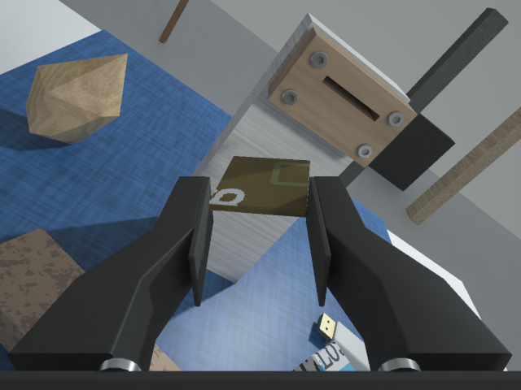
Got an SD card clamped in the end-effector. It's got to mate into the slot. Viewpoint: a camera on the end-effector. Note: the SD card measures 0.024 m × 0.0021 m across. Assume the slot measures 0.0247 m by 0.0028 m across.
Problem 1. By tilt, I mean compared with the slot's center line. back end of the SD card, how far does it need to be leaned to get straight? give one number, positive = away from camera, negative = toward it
+7°

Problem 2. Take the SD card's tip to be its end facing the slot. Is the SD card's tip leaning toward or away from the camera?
It's leaning away from the camera.

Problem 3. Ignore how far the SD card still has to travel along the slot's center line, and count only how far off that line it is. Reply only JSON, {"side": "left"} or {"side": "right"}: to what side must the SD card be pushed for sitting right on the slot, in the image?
{"side": "right"}

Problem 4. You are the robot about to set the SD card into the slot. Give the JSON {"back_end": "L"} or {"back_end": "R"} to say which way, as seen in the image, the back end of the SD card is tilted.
{"back_end": "L"}

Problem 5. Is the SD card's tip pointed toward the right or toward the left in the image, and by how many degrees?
Toward the right, 5°

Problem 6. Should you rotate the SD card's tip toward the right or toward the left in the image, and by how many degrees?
Toward the left, 5°

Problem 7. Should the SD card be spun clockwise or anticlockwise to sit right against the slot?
clockwise

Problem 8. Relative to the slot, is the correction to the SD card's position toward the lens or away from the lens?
Toward the lens
